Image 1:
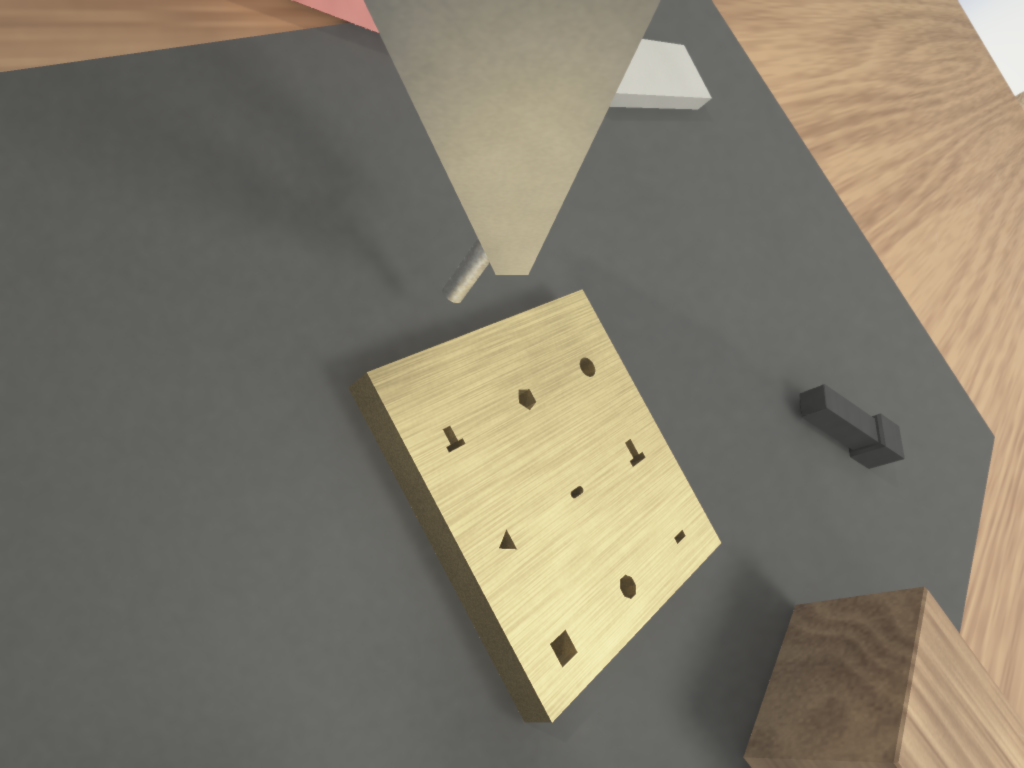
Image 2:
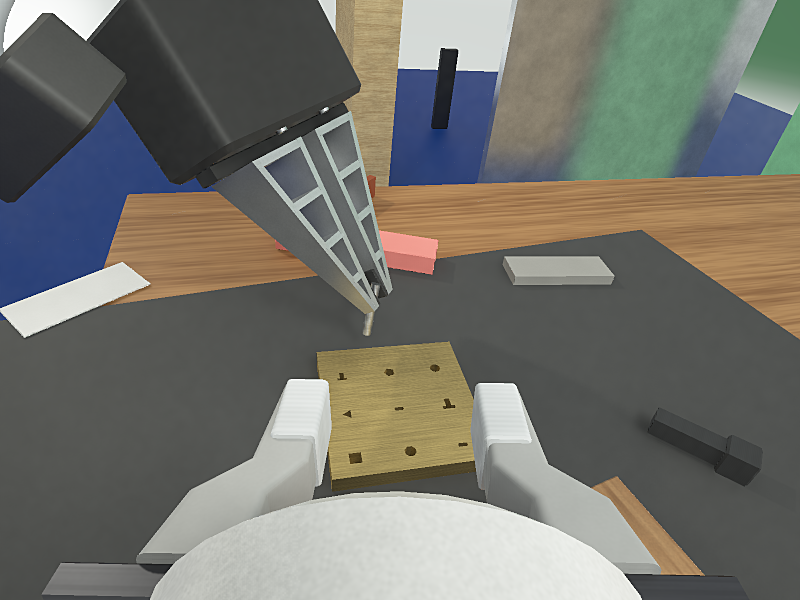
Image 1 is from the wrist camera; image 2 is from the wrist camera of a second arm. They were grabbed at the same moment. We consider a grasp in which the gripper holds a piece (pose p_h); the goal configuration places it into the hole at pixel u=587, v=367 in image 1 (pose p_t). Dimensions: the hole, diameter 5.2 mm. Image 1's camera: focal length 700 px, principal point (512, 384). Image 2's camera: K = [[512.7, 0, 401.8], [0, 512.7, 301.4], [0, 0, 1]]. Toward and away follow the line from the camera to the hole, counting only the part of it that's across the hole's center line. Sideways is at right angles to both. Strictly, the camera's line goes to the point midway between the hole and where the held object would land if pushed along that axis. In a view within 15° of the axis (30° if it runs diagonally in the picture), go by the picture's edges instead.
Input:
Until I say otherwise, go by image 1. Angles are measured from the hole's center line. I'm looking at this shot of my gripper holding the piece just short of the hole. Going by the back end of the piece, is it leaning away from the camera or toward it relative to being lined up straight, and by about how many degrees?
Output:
Away from the camera, 12°
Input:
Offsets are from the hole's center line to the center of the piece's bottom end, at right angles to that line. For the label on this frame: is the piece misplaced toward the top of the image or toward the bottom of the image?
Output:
Top
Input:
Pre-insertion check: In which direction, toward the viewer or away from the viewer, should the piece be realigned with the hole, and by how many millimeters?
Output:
Away from the viewer, 26.8 mm
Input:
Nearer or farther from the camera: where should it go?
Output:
farther
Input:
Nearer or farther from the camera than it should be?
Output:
nearer
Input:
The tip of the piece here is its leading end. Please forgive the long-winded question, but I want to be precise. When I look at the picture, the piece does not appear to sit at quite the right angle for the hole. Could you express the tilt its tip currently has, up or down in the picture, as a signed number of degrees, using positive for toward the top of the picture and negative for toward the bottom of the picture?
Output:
-14°
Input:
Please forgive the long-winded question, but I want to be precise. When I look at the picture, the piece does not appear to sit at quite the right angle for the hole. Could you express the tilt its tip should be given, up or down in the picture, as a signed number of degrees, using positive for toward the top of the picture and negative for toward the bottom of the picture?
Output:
+14°
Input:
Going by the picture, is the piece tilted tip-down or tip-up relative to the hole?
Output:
tip-down
